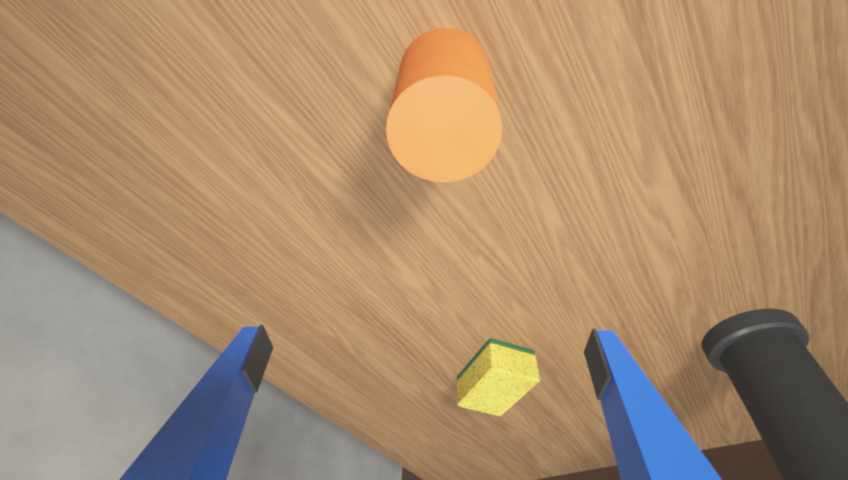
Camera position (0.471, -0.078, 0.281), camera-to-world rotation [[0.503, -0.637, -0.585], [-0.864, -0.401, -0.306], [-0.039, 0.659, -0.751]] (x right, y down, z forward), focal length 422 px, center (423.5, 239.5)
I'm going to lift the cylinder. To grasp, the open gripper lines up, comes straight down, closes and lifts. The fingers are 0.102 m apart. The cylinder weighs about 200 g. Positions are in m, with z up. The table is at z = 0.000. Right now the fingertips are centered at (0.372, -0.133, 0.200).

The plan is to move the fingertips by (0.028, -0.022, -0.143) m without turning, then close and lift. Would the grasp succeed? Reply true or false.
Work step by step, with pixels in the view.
Open fingertips: (403, 110) and (589, 107)
Their height above the table: 0.057 m
Way in: a finger hits the cylinder at (397, 118).
Answer: false

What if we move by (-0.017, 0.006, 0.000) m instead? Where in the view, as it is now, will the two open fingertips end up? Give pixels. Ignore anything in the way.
(238, 354) and (537, 359)

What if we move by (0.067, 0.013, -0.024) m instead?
(320, 117) and (714, 112)
